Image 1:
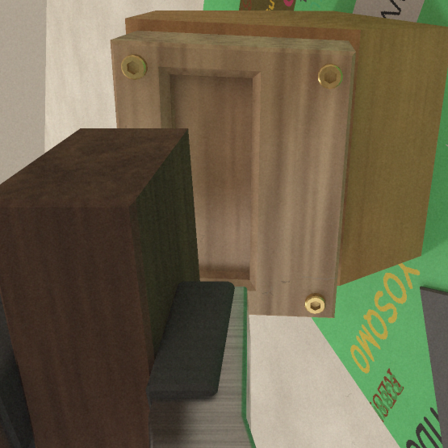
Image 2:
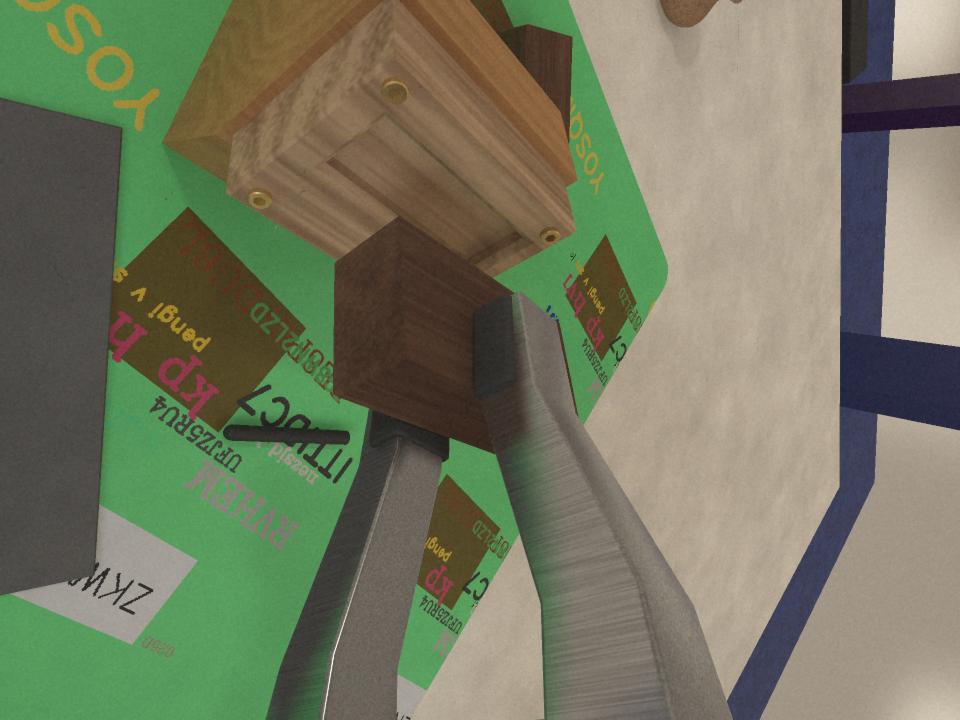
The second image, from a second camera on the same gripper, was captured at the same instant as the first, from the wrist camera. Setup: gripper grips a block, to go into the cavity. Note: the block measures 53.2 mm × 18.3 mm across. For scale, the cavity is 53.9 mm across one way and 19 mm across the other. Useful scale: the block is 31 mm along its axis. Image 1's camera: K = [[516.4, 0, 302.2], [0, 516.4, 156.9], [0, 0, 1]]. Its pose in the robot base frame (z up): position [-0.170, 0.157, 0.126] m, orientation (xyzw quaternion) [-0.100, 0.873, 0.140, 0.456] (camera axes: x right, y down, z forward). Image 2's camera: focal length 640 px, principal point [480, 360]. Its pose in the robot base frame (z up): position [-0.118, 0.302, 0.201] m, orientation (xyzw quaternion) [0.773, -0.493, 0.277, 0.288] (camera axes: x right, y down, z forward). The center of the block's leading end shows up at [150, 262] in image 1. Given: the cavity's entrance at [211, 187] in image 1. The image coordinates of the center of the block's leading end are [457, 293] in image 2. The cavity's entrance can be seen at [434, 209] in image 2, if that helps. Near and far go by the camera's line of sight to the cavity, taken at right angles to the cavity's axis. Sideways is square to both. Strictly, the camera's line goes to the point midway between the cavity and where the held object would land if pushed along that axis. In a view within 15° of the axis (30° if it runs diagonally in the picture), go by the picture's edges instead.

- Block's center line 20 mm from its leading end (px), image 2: [466, 372]

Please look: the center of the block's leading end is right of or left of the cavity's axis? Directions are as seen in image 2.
Right

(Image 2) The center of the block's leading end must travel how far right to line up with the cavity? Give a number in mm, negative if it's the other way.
-3.6
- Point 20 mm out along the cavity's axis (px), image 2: [439, 271]
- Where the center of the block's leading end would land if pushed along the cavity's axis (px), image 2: [446, 191]
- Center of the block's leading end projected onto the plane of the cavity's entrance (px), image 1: [185, 196]

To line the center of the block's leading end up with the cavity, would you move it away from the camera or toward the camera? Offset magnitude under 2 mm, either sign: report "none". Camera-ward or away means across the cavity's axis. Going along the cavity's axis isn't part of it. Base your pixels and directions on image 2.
Away
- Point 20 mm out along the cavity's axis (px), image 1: [195, 225]
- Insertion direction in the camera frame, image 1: [0.00, -0.34, 0.94]

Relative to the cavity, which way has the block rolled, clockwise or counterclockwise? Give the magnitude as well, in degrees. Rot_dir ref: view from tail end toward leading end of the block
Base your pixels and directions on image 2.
2.7 deg counterclockwise

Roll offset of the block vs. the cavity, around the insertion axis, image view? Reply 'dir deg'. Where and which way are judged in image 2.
ccw 2.7
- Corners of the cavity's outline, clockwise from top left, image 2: [325, 168], [385, 122], [524, 242], [470, 273]
